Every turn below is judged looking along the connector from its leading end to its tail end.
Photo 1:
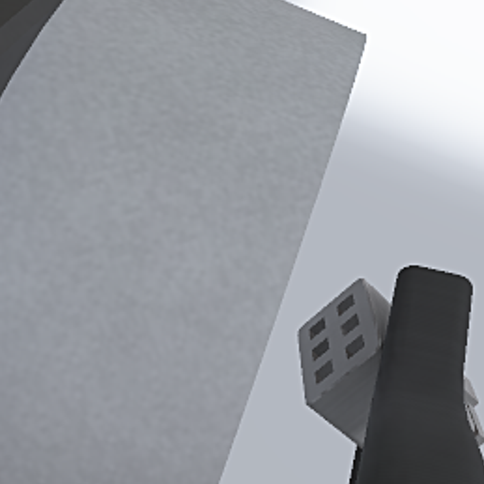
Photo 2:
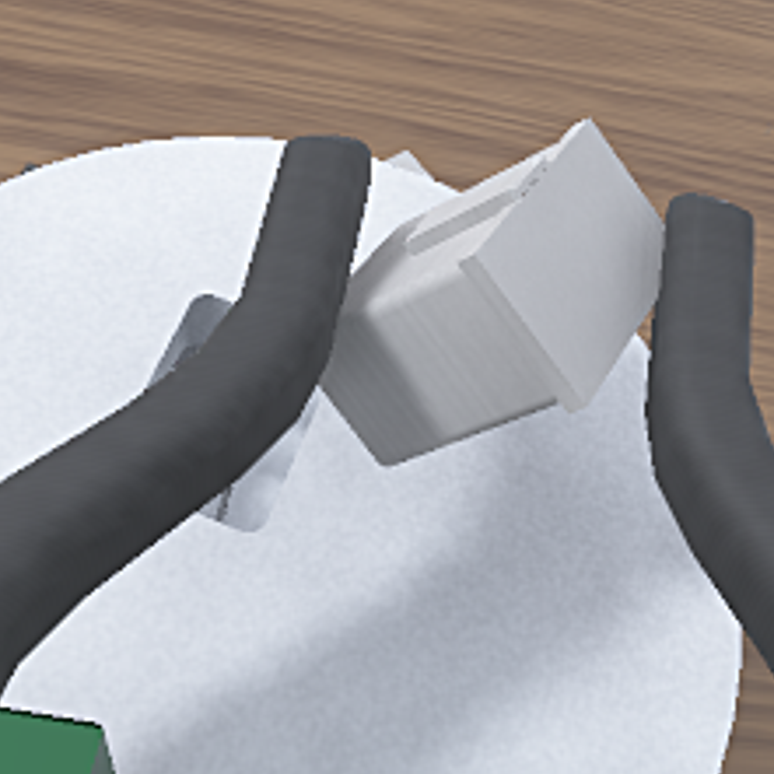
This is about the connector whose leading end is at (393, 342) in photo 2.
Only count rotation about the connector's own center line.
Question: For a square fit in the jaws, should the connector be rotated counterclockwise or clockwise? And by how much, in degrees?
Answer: Clockwise, 26 degrees
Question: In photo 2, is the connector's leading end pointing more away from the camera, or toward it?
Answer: Away
